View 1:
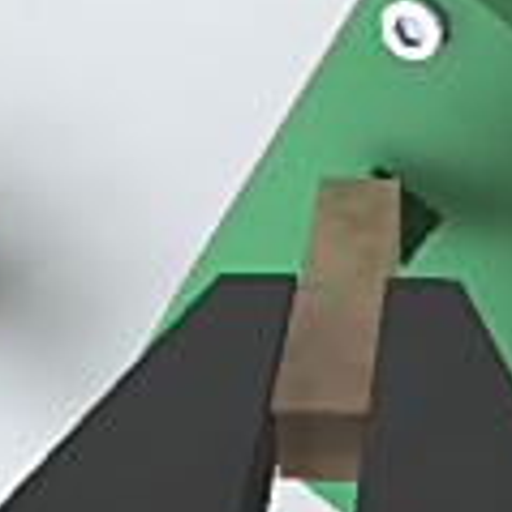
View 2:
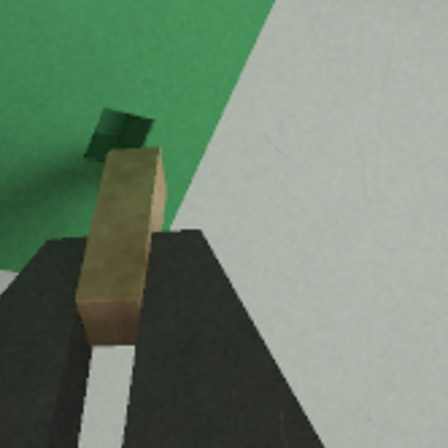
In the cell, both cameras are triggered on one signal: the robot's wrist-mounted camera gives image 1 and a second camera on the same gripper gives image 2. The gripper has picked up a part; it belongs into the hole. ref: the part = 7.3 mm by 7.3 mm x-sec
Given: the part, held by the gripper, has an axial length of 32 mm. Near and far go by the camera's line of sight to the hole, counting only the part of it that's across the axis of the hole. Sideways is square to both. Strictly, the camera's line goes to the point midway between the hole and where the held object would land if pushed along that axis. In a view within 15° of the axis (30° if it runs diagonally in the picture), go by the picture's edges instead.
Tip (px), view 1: (361, 208)
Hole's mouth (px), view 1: (391, 218)
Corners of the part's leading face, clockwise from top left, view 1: (320, 174), (399, 176), (401, 241), (324, 239)
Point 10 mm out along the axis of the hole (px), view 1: (344, 271)
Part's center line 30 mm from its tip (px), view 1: (326, 427)
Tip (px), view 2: (137, 169)
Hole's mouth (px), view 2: (119, 138)
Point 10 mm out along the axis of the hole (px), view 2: (138, 173)
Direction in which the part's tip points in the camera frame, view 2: [0.01, -0.59, 0.81]
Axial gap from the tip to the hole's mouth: 4 mm
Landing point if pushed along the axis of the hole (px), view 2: (130, 155)
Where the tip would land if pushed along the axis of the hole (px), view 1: (380, 187)

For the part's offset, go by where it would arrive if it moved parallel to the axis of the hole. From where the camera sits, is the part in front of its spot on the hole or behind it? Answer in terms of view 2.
behind

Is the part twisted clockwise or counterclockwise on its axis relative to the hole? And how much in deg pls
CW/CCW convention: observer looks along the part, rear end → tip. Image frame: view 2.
Counterclockwise, 31°

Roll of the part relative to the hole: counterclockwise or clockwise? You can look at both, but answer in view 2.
Counterclockwise

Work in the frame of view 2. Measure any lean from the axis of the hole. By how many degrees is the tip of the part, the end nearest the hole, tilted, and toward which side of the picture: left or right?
20° to the right

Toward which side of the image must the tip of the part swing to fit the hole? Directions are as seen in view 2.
Left
